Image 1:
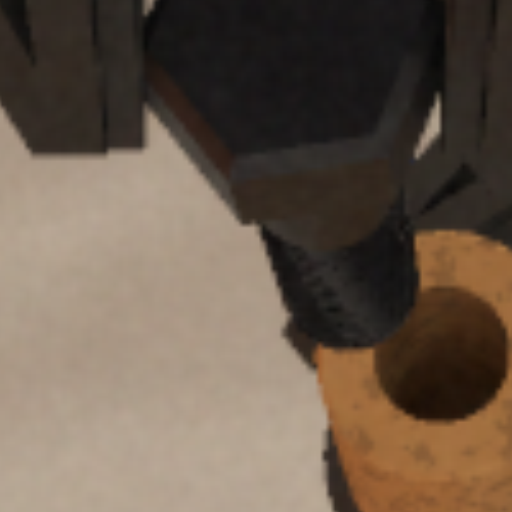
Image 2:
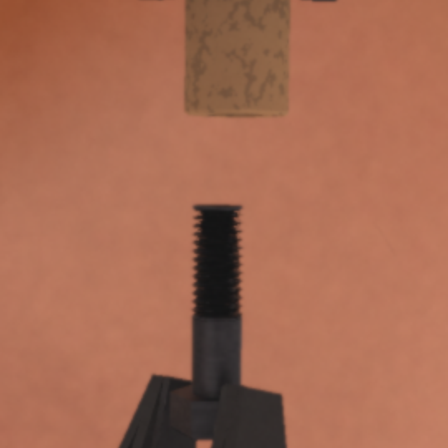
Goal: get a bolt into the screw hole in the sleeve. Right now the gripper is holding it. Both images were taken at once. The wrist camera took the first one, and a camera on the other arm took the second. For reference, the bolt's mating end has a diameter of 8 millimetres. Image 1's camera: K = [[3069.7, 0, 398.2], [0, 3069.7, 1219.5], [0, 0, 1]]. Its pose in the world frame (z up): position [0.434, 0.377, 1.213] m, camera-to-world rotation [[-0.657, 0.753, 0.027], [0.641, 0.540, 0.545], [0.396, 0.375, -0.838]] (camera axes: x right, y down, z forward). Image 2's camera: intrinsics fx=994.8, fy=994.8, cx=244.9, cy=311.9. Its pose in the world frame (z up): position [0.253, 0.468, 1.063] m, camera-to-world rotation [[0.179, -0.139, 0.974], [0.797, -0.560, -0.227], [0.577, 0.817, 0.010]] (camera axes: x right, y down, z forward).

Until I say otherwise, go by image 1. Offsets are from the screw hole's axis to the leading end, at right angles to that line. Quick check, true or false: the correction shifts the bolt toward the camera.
True

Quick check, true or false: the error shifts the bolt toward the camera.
False
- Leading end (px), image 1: [350, 284]
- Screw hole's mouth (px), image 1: [441, 354]
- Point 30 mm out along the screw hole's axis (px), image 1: [411, 173]
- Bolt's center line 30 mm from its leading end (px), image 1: [298, 72]
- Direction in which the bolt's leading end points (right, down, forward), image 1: [0.06, 0.02, 1.00]
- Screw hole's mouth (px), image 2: [236, 115]
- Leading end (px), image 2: [217, 205]
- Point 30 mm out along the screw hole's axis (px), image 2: [234, 318]
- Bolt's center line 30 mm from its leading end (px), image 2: [216, 398]
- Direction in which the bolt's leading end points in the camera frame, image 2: [0.01, -0.99, -0.14]
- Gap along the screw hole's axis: 13.2 mm
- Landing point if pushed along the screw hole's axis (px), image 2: [218, 116]
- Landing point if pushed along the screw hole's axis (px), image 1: [368, 355]

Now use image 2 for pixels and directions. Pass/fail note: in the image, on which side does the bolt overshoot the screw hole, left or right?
Left
